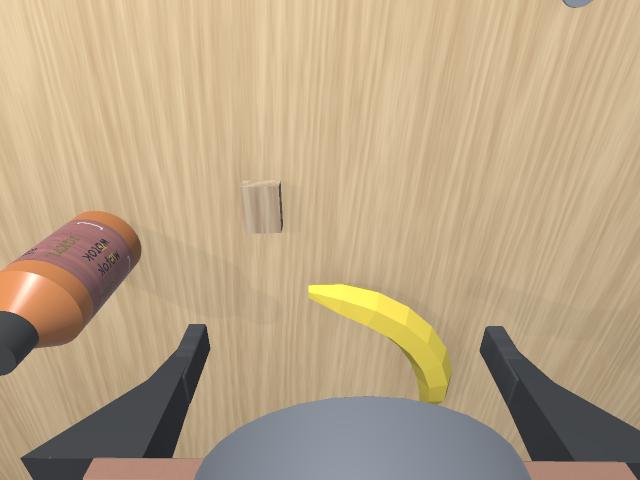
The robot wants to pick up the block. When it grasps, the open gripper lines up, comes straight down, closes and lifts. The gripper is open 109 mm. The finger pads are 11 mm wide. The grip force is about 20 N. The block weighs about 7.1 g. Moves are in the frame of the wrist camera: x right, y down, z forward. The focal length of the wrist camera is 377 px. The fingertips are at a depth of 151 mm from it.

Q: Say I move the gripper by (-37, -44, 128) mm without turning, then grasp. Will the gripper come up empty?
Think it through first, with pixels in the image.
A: Open fingertips: (210, 233) and (357, 234)
Their height above the table: 4 mm
Way in: clear.
The fingers overlap it by 9 mm from their tips.
They meet a corner or a slope.
That's too steep for friction to hold.
Answer: Yes
